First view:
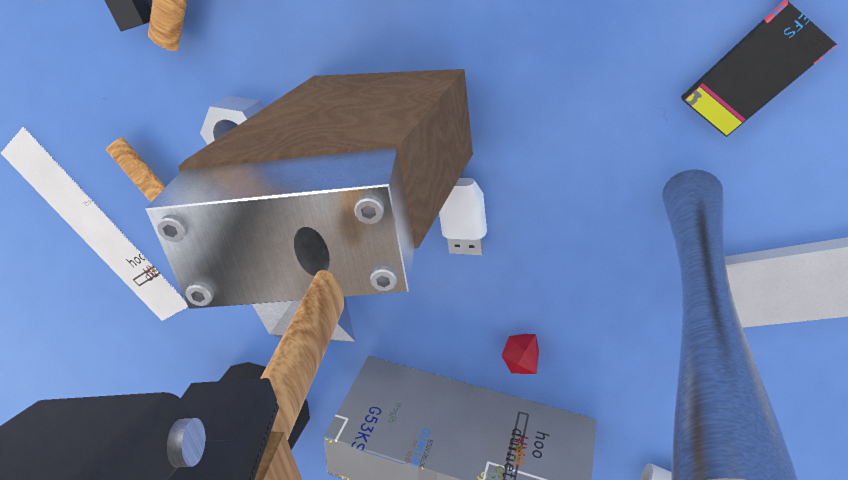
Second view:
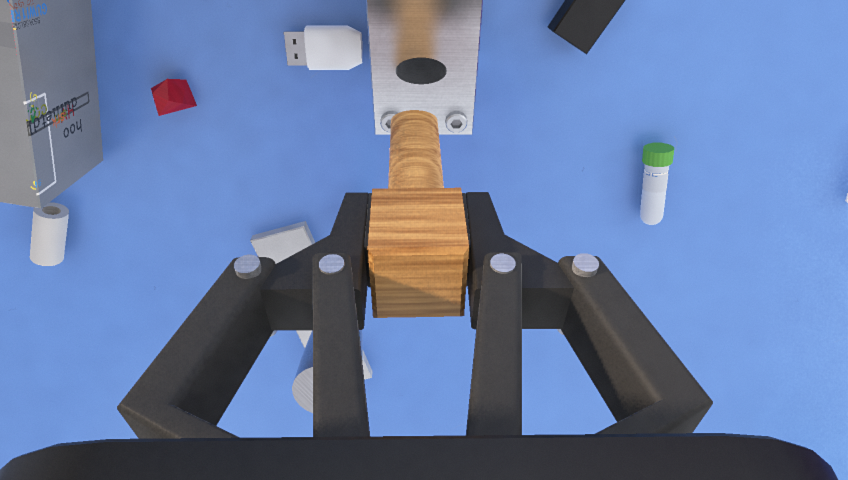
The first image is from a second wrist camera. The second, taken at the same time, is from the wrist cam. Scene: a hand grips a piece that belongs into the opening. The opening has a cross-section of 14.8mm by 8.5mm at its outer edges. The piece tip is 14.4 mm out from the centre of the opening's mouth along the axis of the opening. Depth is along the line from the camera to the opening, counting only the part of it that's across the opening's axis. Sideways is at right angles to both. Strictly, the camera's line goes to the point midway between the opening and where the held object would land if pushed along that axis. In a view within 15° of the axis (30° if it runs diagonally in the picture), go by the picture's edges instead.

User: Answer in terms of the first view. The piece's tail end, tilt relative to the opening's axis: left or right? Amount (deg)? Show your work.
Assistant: Tip at (329, 291)
30 mm back along its center line: (282, 390)
If it were straight, that would be at (298, 391)
The difference has a component of 14.8 px left
At about 5.55 px/mm, that's 14.8 / 5.55 = 2.7 mm
Its tail end leans asin(2.7 / 30) = 5° that way, so its tip points right
Final answer: left, 5°
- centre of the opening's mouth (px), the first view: (311, 252)
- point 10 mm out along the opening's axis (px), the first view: (302, 275)
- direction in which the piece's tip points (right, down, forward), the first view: [0.14, -0.51, 0.85]
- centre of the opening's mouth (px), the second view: (421, 71)
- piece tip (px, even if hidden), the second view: (414, 119)
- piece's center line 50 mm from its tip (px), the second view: (417, 232)
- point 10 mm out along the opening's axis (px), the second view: (421, 89)
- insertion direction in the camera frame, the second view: [-0.02, -0.69, 0.72]
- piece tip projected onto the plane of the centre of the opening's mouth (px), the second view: (414, 92)
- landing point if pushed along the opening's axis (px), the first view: (341, 256)
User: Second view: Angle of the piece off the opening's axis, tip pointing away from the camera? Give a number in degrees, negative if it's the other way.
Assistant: 5
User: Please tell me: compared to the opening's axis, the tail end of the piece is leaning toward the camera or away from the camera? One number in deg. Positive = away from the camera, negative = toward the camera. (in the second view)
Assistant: -5
